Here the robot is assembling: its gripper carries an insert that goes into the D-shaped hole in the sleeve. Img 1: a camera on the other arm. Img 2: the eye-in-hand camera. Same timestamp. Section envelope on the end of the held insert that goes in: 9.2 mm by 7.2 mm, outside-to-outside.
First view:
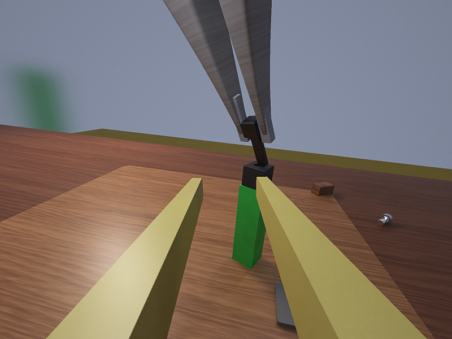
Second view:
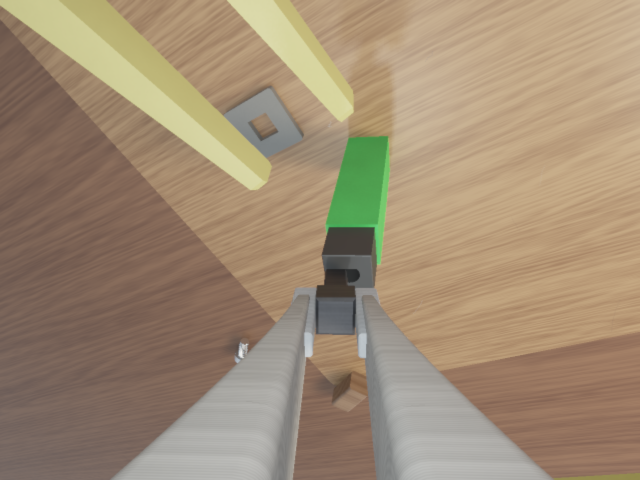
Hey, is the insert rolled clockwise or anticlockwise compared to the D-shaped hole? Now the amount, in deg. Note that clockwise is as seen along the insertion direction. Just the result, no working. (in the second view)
5° clockwise

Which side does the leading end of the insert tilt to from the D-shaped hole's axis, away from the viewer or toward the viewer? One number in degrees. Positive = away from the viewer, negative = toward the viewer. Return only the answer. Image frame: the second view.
26

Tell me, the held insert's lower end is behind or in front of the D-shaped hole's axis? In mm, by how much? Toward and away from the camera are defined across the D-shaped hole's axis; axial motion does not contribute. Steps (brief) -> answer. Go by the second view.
The second view: leading end at (335, 274), D-shaped hole at (348, 274)
The first view: leading end at (263, 164), D-shaped hole at (259, 165)
Let g be the gap along the axis, d the offset away from the second view's camera, and s the offset to the right in the second view
s ≈ -5.0 mm
In the second view it looks 1.2 mm out along the axis: 0.69 g + 0.72 d + 0.01 s = 1.2
In the first view it looks 1.5 mm out along the axis: 0.95 g + 0.24 d + 0.18 s = 1.5
Solving: g = 2.8 mm, d = -0.9 mm
Final answer: 0.9 mm in front

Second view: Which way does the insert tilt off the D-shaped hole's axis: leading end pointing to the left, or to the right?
left

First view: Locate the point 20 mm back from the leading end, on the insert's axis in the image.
(258, 144)

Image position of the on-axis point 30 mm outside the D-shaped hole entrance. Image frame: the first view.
(263, 131)

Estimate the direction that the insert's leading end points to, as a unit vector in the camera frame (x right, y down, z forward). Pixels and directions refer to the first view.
[0.31, 0.79, 0.53]

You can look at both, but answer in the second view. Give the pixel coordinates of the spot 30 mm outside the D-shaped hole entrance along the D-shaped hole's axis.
(338, 330)

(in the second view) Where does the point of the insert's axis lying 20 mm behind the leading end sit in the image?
(335, 292)

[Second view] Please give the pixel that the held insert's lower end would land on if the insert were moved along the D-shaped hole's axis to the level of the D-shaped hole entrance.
(336, 270)

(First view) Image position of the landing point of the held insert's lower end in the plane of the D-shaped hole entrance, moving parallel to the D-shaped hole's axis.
(262, 167)
